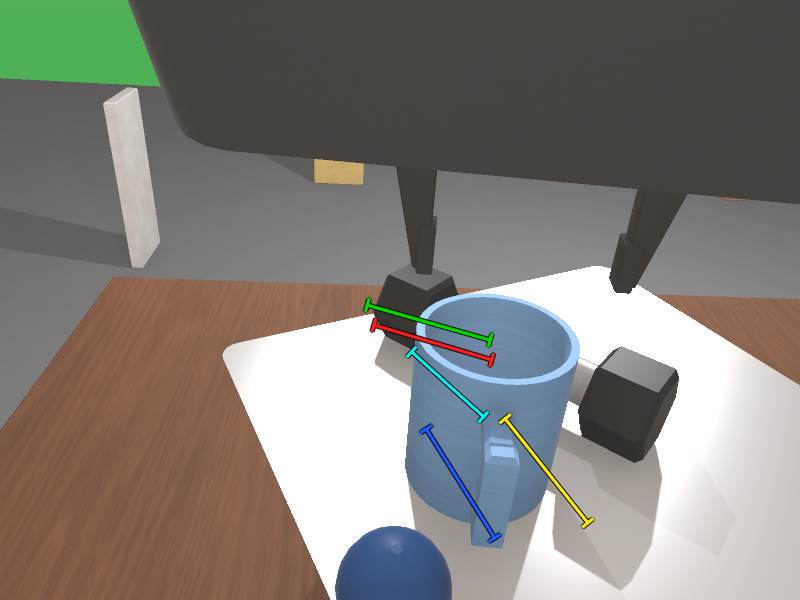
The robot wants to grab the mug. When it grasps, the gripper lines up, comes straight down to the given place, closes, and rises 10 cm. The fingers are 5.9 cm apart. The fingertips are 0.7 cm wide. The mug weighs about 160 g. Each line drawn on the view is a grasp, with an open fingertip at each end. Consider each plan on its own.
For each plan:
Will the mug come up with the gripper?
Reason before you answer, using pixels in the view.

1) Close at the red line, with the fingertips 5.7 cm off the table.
Open fingertips: (373, 325) and (491, 359)
Way in: clear.
The fingers overlap it by 2.0 cm from their tips.
Width at the pads: 0.5 cm
Once gripped, the pads press on it about 10° from head-on.
Weight: about 160 g
Center of mass: (484, 423), 3.6 cm horizontally from the middle of where it's gripped
The pads can hold that.
Answer: Yes

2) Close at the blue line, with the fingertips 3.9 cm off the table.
Open fingertips: (426, 429) and (494, 537)
Way in: a finger hits the mug at (432, 349).
Answer: No
